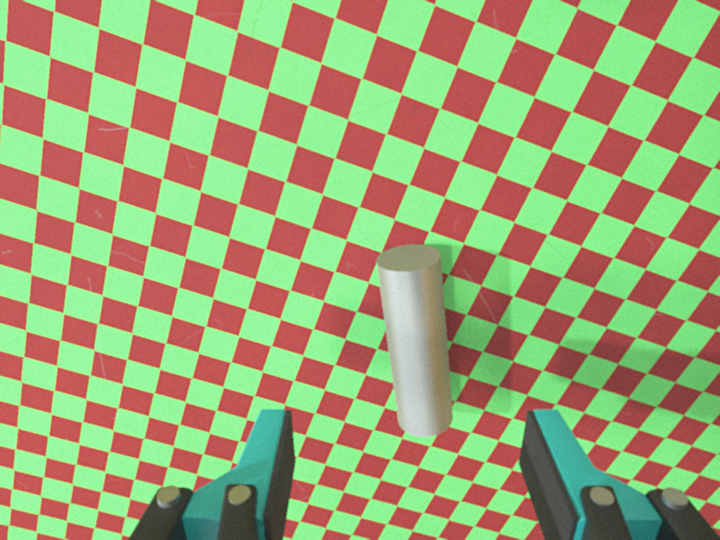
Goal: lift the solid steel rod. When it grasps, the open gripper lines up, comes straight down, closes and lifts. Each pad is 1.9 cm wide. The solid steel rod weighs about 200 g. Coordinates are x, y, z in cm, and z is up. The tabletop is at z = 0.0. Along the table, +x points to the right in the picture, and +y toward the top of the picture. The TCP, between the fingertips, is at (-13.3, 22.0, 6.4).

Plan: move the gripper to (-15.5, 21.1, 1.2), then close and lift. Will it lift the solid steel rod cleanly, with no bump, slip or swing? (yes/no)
no

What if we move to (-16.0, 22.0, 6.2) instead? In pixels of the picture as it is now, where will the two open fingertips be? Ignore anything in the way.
(198, 429) and (422, 429)

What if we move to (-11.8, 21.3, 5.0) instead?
(351, 419) and (557, 420)
